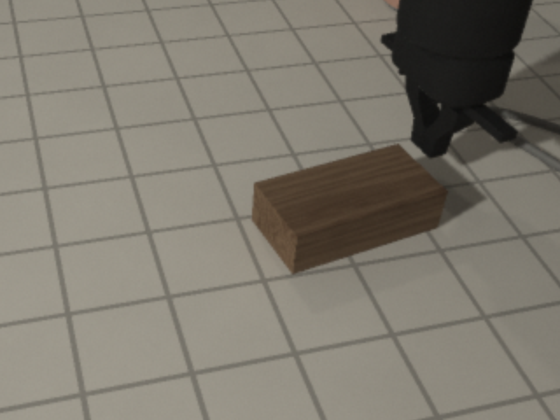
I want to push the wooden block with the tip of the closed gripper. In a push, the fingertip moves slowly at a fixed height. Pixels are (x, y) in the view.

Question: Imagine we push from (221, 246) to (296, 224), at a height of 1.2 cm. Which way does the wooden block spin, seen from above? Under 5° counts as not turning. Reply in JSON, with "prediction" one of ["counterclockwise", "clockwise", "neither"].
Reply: {"prediction": "neither"}
